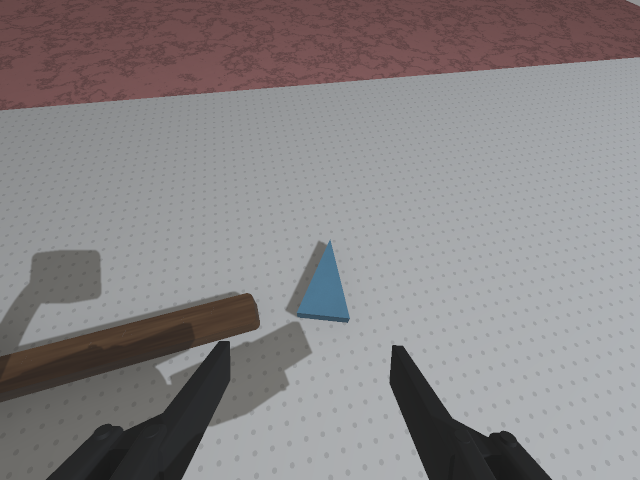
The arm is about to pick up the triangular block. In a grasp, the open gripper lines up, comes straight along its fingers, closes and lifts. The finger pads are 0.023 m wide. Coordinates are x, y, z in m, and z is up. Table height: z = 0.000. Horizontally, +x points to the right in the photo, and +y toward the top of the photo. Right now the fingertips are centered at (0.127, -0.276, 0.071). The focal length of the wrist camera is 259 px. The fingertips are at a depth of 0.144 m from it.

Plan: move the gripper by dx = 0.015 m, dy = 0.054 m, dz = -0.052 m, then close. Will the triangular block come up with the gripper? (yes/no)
yes

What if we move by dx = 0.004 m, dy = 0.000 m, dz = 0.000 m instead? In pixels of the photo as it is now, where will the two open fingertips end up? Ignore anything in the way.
(237, 360) and (397, 364)

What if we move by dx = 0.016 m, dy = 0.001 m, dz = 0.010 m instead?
(256, 356) and (425, 360)

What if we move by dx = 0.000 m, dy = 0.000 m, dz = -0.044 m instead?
(246, 369) and (374, 372)

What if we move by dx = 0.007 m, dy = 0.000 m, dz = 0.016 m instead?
(237, 356) and (413, 360)

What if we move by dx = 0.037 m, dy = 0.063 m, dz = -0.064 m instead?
(303, 293) and (402, 296)

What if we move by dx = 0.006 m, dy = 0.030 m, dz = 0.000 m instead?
(248, 306) and (392, 310)

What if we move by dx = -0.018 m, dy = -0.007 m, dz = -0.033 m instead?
(212, 379) and (351, 382)

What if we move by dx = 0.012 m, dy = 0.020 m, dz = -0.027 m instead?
(264, 334) and (394, 337)
